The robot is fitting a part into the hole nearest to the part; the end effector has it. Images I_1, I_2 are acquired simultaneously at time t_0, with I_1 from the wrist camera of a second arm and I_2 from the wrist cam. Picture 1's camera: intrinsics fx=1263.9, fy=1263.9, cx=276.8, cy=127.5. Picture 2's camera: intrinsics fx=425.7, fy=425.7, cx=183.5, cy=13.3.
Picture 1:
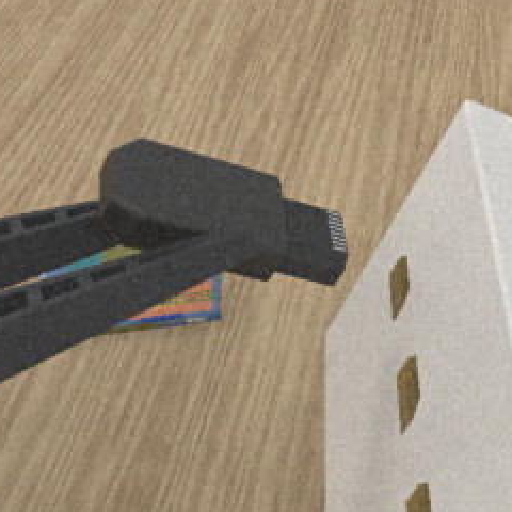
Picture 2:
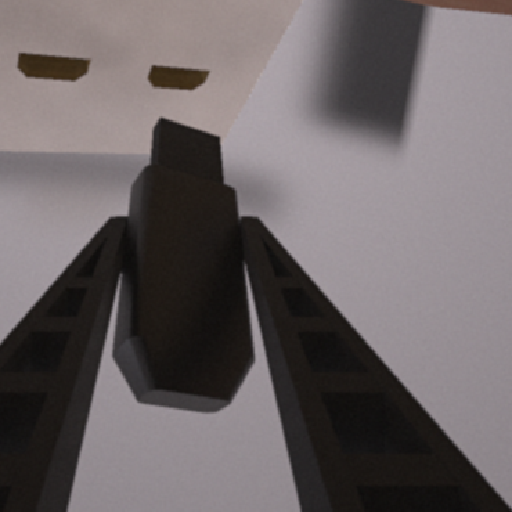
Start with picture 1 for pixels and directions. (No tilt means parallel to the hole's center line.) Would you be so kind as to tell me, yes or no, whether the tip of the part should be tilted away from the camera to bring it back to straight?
No

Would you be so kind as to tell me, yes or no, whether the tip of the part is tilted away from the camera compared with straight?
Yes

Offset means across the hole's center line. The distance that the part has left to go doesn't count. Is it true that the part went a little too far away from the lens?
No

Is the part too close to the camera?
Yes.

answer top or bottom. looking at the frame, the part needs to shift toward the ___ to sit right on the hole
bottom

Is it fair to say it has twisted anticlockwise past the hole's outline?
No

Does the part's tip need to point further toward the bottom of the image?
Yes

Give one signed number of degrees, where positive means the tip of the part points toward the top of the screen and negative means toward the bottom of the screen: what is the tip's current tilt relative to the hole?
6
